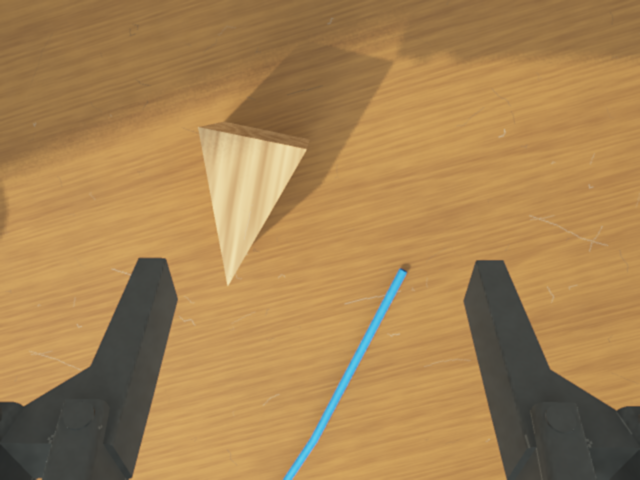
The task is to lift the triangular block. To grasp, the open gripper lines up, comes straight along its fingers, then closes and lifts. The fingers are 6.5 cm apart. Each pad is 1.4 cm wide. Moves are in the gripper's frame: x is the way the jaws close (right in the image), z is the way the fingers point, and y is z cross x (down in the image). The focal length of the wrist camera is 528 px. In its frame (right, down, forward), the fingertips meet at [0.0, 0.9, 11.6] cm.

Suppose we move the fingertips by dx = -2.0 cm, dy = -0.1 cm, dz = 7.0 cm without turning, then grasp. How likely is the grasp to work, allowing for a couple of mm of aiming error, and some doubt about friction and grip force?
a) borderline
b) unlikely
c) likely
a

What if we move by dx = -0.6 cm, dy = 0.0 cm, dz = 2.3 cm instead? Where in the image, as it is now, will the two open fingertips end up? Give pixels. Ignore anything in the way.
[169, 209] and [428, 211]

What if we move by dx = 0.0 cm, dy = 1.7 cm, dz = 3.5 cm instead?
[208, 226] and [433, 228]

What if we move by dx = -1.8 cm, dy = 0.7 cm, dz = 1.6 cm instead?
[119, 248] and [379, 250]

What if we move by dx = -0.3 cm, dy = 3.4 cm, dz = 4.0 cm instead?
[209, 256] and [413, 257]

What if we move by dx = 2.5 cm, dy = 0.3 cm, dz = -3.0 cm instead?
[277, 412] and [632, 415]

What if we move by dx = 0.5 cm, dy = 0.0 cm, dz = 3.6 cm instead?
[217, 179] and [460, 180]
